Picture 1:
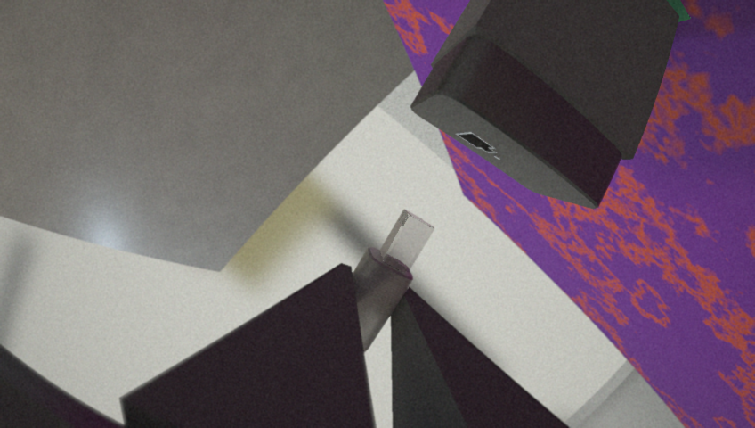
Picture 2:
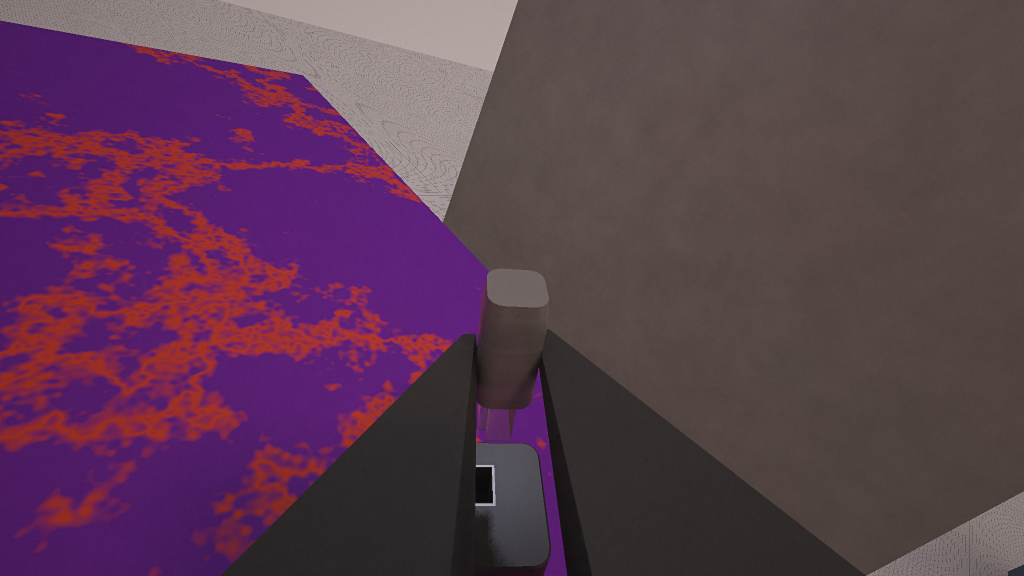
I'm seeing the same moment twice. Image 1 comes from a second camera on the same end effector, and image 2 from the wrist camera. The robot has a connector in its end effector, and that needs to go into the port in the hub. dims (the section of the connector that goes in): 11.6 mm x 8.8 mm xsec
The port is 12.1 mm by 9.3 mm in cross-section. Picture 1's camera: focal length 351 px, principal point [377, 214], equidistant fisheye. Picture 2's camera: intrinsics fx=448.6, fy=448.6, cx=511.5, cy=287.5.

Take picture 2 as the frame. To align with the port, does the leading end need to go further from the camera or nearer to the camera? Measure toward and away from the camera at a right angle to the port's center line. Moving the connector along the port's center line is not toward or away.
Nearer
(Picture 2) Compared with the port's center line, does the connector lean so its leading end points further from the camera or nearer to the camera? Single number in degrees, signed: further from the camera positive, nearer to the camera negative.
0
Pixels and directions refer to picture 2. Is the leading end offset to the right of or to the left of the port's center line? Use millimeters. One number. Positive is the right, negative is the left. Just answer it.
2.2
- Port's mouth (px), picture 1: [474, 140]
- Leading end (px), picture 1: [417, 217]
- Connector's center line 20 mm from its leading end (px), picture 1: [382, 275]
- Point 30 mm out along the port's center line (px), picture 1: [421, 231]
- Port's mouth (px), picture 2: [481, 484]
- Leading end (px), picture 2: [497, 423]
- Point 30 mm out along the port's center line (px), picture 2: [489, 424]
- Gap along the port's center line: 27.3 mm
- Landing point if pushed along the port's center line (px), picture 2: [489, 477]
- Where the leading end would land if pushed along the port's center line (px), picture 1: [464, 136]
